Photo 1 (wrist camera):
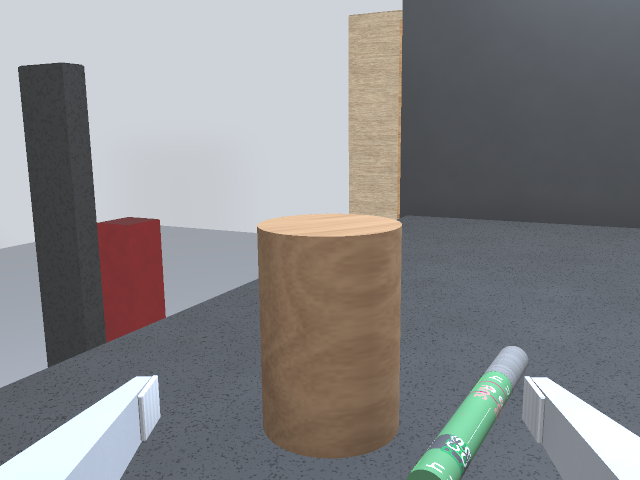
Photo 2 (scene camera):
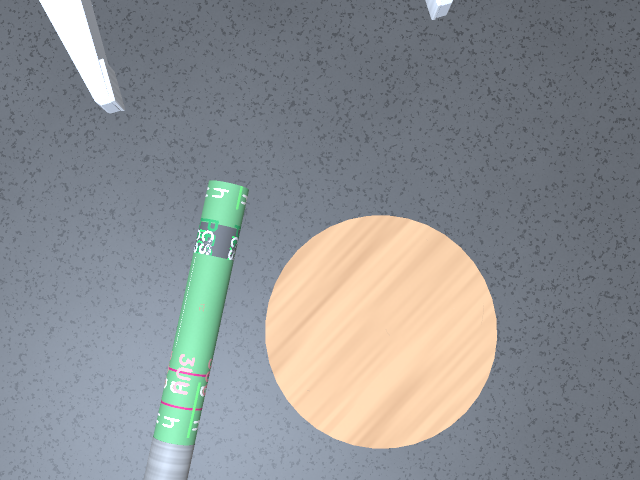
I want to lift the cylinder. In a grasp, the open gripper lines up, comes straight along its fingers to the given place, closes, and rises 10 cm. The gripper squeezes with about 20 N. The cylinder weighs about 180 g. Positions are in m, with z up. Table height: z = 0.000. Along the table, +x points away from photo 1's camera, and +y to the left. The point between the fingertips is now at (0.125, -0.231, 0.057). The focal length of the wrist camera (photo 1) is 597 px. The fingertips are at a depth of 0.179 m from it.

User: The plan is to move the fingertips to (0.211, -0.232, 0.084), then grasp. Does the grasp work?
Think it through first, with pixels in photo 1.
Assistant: Open fingertips: (208, 251) and (460, 250)
Their height above the table: 0.084 m
Way in: clear.
The fingers overlap it by 0.024 m from their tips.
Width at the pads: 0.060 m
Once gripped, the pads press on it about 15° from head-on.
Weight: about 180 g
Center of mass: (330, 325)
The pads can hold that.
Answer: Yes

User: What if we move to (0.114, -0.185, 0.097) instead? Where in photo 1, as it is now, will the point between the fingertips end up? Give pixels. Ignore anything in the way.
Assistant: (165, 277)

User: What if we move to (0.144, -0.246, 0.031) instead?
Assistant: (380, 443)

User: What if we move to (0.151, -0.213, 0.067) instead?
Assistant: (282, 336)
